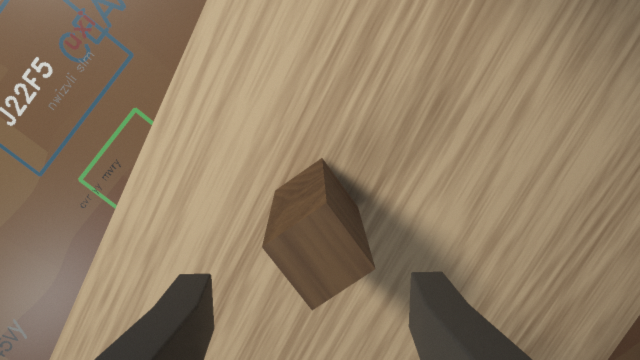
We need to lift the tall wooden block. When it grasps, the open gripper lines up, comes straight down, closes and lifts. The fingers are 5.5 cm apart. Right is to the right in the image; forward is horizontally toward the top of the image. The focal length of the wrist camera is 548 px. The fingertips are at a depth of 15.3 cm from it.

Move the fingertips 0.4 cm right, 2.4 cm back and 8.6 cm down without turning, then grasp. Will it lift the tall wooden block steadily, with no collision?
Yes

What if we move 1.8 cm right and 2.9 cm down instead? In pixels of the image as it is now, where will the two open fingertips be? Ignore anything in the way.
(281, 261) and (447, 259)

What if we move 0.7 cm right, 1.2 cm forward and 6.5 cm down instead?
(258, 196) and (399, 195)

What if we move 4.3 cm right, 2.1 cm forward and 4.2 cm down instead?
(356, 190) and (515, 189)

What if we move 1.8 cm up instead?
(200, 335) and (422, 333)
